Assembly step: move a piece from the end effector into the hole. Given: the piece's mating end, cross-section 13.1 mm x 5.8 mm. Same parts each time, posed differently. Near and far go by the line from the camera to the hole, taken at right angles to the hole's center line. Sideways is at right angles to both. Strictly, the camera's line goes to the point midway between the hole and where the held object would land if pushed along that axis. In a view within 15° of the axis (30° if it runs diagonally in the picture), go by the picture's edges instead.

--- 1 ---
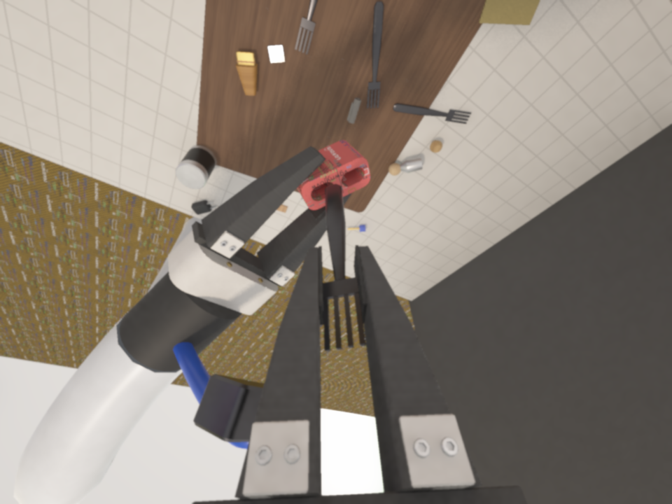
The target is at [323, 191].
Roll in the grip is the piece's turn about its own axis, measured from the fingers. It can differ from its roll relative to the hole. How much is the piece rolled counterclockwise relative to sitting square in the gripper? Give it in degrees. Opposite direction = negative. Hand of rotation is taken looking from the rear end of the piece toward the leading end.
13.2
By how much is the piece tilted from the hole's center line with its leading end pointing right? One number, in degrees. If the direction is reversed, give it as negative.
17.6
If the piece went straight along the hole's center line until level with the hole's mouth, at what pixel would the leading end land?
[330, 183]

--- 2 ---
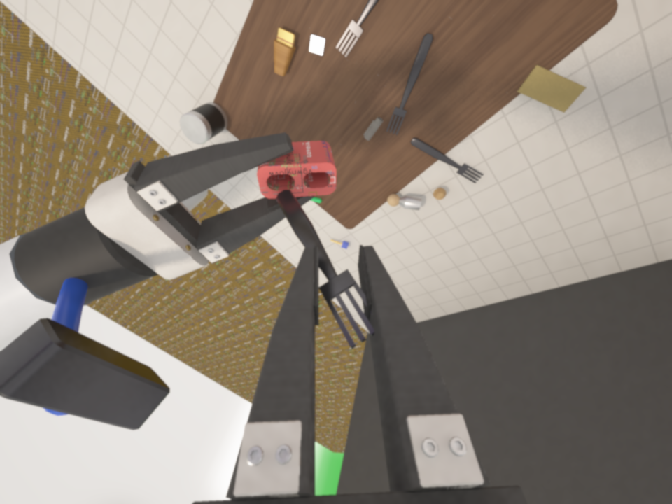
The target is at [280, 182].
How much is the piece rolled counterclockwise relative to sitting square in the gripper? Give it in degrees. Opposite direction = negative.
21.9
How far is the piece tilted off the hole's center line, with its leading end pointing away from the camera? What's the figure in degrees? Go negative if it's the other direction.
3.4
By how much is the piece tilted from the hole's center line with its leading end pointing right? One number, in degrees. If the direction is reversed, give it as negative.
-17.4
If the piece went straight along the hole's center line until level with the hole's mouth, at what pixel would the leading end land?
[282, 192]

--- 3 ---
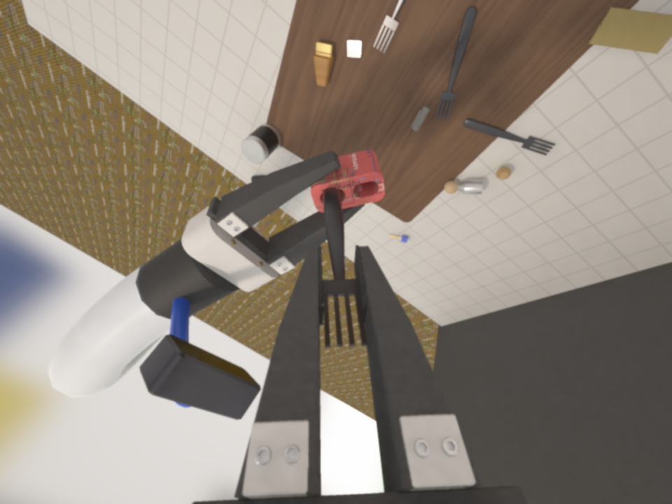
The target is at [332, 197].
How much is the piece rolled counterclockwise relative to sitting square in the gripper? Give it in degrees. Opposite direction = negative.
0.0
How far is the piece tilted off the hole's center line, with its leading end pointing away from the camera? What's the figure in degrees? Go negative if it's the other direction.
1.9
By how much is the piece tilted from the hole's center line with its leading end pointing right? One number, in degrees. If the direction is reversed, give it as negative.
-1.0
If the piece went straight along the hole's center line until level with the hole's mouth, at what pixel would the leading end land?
[330, 188]

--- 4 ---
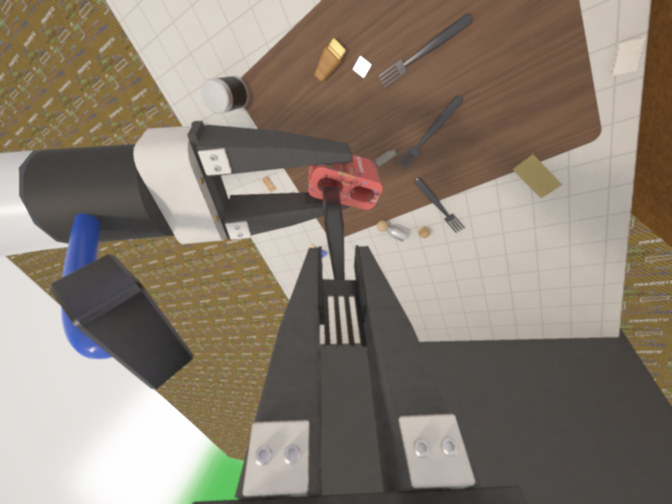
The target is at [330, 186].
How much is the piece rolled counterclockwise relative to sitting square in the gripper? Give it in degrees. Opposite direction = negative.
-6.1
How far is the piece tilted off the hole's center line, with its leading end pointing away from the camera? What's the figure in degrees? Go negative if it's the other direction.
0.7
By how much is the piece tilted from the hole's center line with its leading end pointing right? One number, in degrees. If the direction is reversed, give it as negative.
-0.7
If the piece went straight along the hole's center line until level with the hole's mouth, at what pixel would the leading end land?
[330, 186]

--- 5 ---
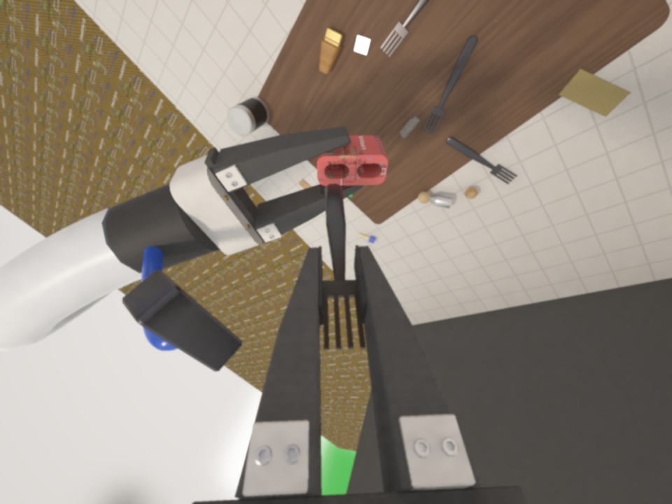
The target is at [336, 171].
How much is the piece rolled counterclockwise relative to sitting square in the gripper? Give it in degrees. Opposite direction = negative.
0.0
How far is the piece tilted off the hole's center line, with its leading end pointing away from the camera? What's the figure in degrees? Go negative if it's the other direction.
-0.3
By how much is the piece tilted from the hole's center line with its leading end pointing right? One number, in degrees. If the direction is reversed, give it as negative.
0.1
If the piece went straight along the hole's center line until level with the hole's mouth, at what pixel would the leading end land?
[332, 171]

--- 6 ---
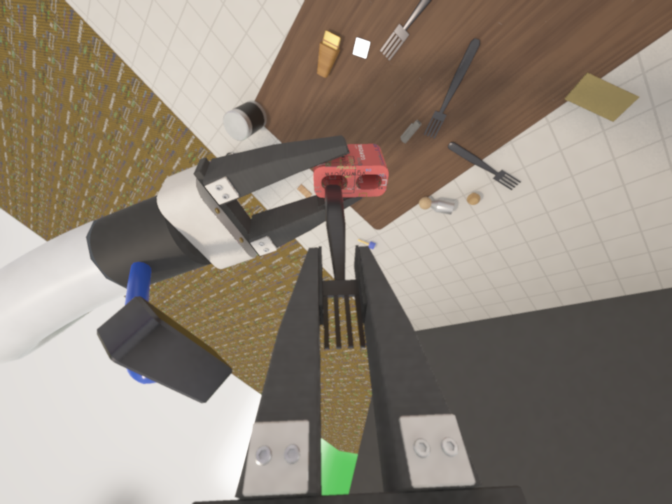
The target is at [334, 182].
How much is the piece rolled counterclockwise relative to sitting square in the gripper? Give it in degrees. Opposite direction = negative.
0.0
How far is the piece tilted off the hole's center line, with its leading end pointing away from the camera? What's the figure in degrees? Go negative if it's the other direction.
0.0
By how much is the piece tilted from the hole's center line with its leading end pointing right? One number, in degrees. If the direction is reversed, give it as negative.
0.0
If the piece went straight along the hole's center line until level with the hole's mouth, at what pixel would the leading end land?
[332, 184]

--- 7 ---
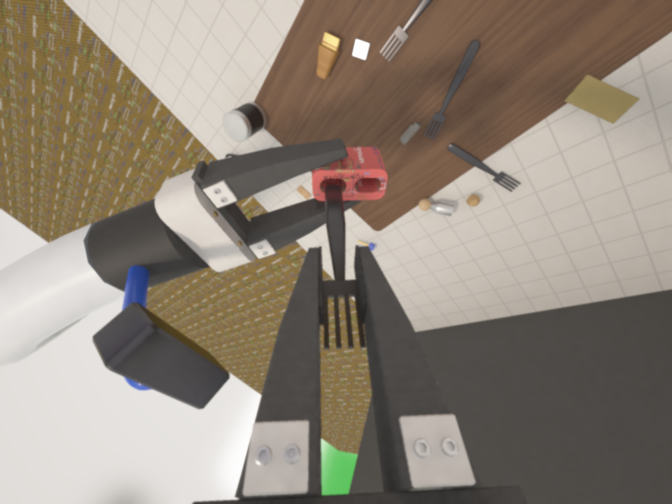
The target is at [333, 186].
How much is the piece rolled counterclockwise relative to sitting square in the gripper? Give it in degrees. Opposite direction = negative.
0.0
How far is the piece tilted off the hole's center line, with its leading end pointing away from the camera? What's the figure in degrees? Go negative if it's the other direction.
0.0
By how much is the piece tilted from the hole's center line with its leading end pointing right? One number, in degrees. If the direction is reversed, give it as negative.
0.0
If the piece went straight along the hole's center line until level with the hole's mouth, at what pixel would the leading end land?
[333, 186]

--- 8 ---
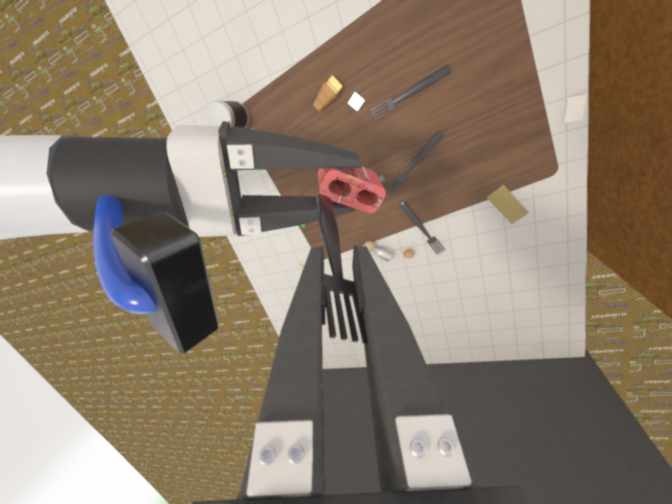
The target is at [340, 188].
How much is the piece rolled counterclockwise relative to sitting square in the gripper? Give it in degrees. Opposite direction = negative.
-25.3
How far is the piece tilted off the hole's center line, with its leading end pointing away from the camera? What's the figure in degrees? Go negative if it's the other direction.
-0.6
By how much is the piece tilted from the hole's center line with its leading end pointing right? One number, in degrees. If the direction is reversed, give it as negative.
-1.2
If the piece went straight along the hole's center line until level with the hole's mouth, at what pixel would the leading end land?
[321, 184]
